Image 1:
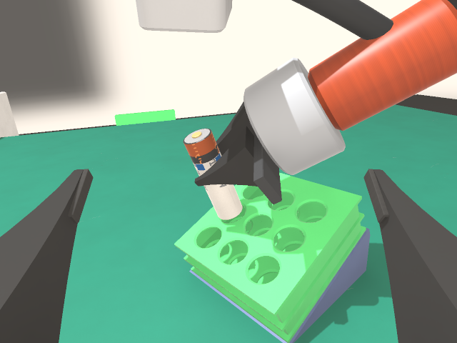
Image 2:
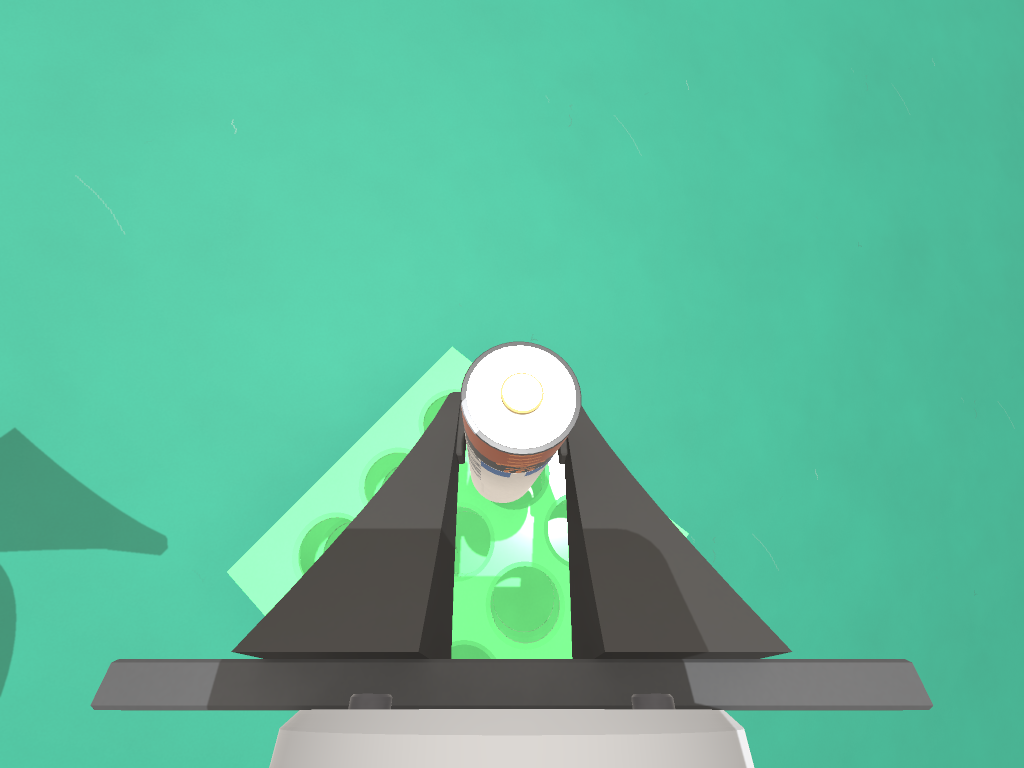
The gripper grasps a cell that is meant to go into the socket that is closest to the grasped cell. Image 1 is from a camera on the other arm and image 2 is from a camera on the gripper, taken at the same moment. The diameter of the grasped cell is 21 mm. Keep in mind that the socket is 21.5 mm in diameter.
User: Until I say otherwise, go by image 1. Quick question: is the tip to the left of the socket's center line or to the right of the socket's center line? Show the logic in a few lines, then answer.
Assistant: Tip at (230, 211), socket at (232, 212)
Gap along the axis ≈ 5.0 mm
Pushed straight in, it lands at (232, 215)
Its miss has a component of 1.6 px left
Scale that way ≈ 1.23 px/mm
Offset = 1.6 / 1.23 = 1.3 mm
Final answer: left
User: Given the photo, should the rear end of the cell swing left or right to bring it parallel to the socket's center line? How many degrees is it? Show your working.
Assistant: Tip at (230, 211)
50 mm back along its center line: (207, 159)
If it were straight, that would be at (207, 162)
The difference has a component of 1.4 px right
At about 1.4 px/mm, that's 1.4 / 1.4 = 1.0 mm
Its rear end leans asin(1.0 / 50) = 1° that way, so its tip points left
Final answer: 1° left
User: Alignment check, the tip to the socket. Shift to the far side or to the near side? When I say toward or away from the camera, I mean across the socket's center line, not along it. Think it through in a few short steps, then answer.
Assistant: Tip at (230, 211), socket at (232, 212)
Gap along the axis ≈ 5.0 mm
Pushed straight in, it lands at (232, 215)
Its miss has a component of 2.9 px to the near side
Scale that way ≈ 0.81 px/mm
Offset = 2.9 / 0.81 = 3.6 mm
Final answer: far side
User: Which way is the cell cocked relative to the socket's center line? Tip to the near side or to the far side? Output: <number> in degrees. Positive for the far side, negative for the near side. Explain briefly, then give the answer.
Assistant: If it were straight, the cell would be seen about 50° from end-on
It's seen about 53° from end-on
Its rear end leans 53 - 50 = 3° to the far side, so its tip points to the near side
Final answer: -3
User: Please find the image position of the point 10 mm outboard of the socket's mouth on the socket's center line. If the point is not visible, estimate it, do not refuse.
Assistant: (228, 203)
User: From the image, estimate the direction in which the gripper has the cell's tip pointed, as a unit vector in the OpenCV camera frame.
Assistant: [0.33, 0.80, 0.50]
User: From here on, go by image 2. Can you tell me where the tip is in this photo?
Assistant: (502, 470)
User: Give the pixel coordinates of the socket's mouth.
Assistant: (514, 472)
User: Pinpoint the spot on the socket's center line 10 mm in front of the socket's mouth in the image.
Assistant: (514, 467)
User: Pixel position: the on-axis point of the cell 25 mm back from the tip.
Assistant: (506, 453)
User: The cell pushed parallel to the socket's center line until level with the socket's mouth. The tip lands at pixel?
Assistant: (502, 473)
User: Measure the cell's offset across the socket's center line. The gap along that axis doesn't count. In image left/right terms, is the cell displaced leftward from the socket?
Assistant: Yes
